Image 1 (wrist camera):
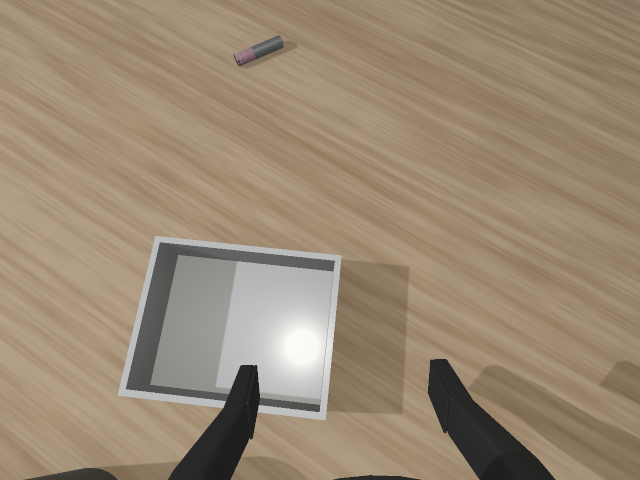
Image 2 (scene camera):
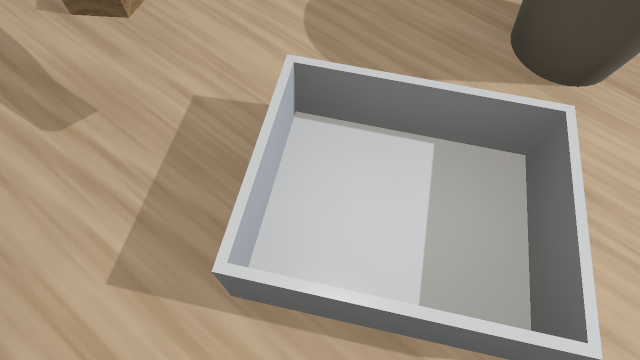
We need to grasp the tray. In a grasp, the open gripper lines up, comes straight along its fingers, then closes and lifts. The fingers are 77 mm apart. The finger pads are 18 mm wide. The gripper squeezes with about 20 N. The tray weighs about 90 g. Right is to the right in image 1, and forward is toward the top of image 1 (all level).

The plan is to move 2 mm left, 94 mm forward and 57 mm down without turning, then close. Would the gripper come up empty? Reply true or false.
true

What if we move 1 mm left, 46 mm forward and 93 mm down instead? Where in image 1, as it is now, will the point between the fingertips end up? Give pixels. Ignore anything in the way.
[333, 302]

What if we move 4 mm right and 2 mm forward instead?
[351, 374]

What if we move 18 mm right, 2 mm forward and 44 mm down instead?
[371, 369]
